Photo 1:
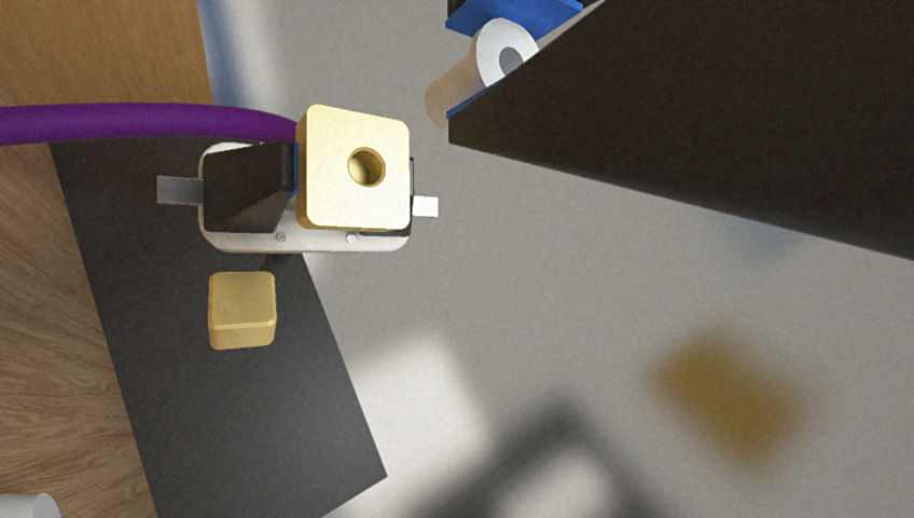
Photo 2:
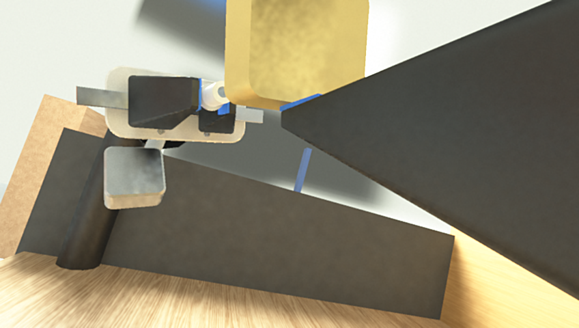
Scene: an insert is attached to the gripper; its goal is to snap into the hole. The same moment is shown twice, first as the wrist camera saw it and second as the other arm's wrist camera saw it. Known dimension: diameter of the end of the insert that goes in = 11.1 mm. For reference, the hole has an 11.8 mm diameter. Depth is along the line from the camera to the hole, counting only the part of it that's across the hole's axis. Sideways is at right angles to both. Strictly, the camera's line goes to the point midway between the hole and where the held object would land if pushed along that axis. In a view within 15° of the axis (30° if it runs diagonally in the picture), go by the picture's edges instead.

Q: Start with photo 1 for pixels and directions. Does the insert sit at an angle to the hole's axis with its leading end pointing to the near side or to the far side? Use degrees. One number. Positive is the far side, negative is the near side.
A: 0
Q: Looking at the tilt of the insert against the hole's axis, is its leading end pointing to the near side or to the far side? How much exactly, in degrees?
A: 0°
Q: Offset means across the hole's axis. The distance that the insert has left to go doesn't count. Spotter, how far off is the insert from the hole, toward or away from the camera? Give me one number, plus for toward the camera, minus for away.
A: +4.0 mm
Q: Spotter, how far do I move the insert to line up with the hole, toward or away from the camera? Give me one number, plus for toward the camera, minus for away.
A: -4.0 mm
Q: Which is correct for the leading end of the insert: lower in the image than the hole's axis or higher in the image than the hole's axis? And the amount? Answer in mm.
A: higher, 3.0 mm
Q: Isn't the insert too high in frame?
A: Yes
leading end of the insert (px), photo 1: (447, 105)
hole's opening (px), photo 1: (367, 167)
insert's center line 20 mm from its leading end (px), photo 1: (509, 66)
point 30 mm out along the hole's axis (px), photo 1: (406, 144)
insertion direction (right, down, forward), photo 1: [-0.55, 0.02, 0.84]
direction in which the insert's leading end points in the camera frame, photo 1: [-0.55, 0.02, 0.84]
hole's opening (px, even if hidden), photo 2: (288, 48)
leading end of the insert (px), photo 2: (223, 92)
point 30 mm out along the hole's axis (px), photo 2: (248, 69)
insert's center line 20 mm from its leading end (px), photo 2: (211, 97)
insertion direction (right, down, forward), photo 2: [0.56, 0.08, -0.83]
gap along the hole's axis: 59.6 mm
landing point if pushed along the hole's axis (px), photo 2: (288, 64)
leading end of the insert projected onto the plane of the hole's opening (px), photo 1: (353, 164)
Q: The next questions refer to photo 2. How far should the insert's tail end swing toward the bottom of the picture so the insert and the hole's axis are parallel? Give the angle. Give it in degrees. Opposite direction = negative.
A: 0
